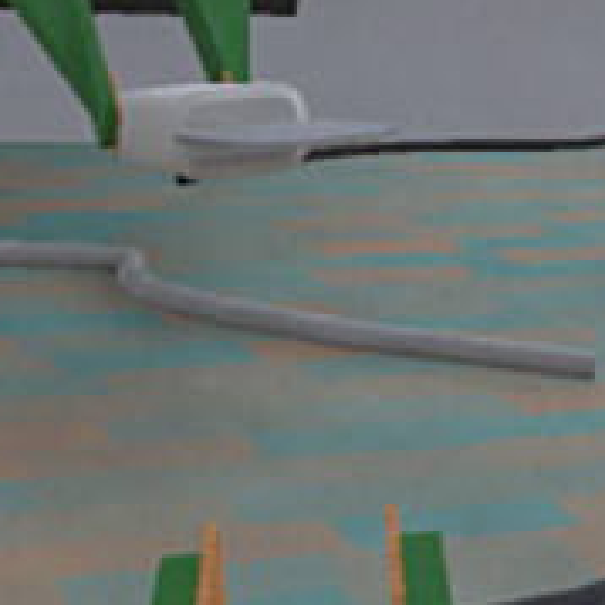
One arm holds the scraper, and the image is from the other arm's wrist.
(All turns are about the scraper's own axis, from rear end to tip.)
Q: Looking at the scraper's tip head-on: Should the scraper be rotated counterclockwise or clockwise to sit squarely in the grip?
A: clockwise
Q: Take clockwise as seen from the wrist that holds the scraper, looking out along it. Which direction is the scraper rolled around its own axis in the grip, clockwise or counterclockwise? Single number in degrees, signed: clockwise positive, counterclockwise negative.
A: 7
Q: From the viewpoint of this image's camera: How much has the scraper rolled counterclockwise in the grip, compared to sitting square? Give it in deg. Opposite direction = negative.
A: 7
